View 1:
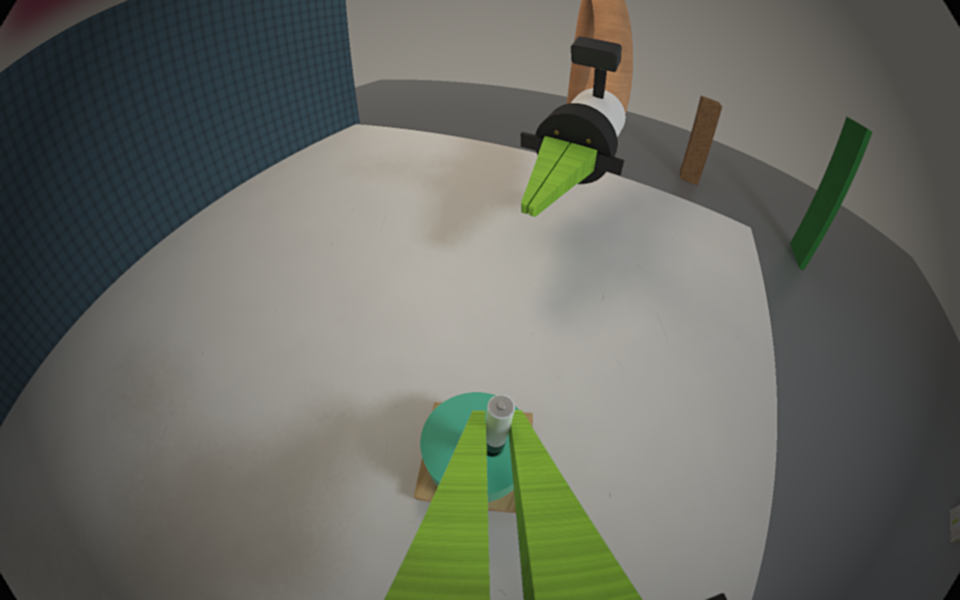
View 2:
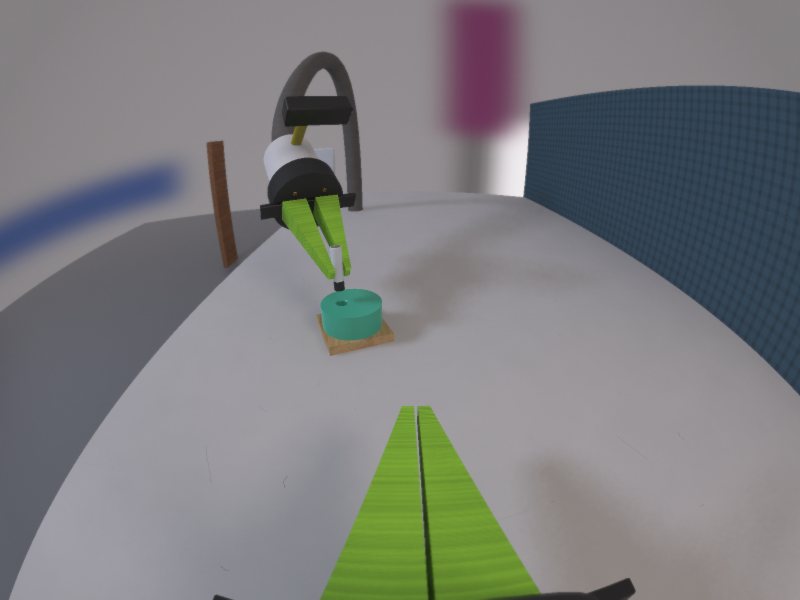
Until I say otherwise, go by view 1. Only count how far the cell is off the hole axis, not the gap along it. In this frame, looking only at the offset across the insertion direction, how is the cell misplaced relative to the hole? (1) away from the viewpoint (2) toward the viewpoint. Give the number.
2

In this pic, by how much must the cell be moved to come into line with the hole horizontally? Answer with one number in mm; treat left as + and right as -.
+1.0 mm

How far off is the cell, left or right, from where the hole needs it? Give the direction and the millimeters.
1.0 mm right
